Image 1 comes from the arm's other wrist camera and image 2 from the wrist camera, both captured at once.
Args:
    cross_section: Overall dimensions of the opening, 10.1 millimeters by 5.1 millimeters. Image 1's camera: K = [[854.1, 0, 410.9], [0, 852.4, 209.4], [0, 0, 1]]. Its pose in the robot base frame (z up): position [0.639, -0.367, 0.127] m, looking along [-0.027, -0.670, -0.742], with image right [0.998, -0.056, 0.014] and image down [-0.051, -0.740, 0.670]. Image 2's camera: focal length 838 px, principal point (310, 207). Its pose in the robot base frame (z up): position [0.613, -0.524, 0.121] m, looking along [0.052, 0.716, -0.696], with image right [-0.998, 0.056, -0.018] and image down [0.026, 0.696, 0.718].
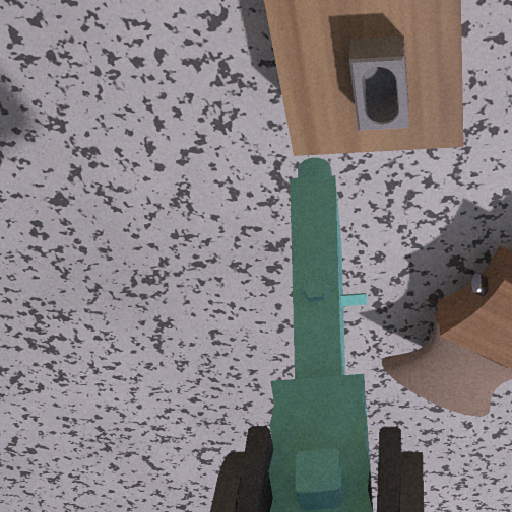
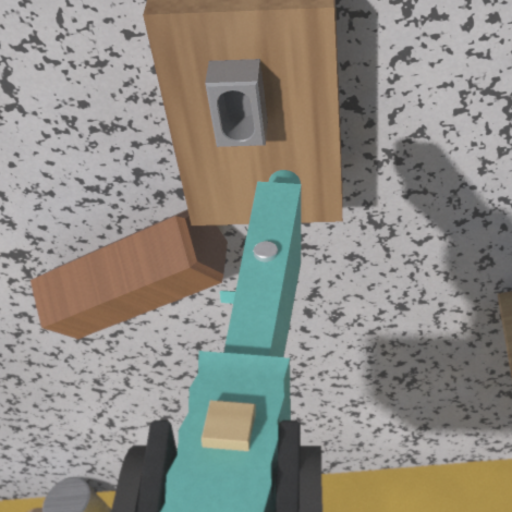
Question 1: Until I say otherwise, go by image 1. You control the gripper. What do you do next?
Tilt the held fitting's back end 5.1° left and 5.3° towards the camera, pivoting on its leading end. Turn it 3.2° counterclockwise, as seen from its back end. Shift the held fitting 8 mm right and 2 mm towards the camera. Then slide it straight in.
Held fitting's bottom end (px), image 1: (316, 181)
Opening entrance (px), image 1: (380, 96)
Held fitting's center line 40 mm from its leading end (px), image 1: (323, 455)
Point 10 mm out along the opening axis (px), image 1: (379, 136)
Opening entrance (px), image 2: (236, 116)
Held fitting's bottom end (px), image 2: (285, 195)
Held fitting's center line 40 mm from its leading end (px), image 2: (239, 436)
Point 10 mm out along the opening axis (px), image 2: (230, 160)
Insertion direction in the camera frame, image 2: [0.02, -0.72, 0.70]
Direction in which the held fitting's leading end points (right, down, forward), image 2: [0.10, -0.64, 0.76]
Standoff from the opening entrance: 18 mm
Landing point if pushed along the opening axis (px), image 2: (290, 111)
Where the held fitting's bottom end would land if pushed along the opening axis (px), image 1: (324, 103)
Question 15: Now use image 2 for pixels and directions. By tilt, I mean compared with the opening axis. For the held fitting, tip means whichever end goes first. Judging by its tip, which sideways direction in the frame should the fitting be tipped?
Left
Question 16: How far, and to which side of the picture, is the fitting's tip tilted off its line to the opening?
5.2° to the right
